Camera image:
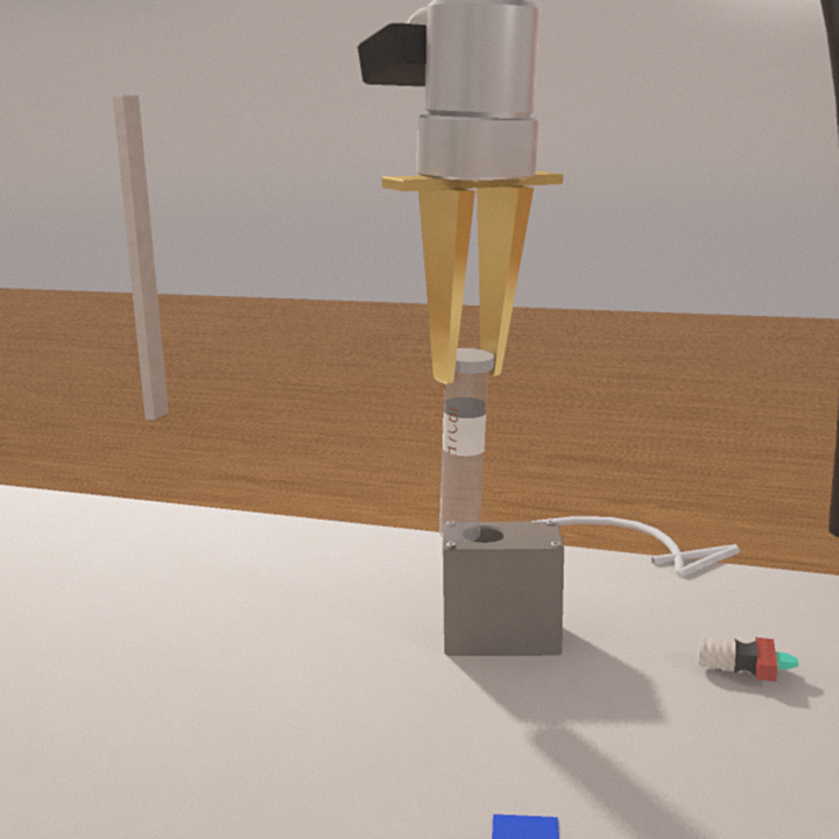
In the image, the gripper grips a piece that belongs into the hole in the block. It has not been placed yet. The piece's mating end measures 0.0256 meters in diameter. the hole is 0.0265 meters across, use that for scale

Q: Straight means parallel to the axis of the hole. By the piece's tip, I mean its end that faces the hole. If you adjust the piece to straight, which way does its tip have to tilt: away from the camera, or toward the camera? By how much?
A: Toward the camera, 2 degrees
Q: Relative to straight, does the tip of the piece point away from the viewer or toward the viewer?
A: away
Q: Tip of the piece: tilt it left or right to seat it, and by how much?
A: Right by 3°
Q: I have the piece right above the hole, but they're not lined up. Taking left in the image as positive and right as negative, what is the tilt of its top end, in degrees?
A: -3°
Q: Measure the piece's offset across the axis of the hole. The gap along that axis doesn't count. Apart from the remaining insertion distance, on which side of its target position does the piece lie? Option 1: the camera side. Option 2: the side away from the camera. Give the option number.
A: 1
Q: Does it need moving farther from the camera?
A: Yes.
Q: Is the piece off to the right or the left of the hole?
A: It's off to the left.
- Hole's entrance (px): (484, 533)
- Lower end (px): (459, 535)
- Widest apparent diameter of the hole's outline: 40 px
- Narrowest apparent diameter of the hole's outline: 16 px
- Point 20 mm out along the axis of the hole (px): (484, 505)
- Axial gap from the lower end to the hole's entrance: 10.1 mm
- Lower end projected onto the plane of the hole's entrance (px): (459, 549)
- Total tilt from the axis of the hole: 3 degrees
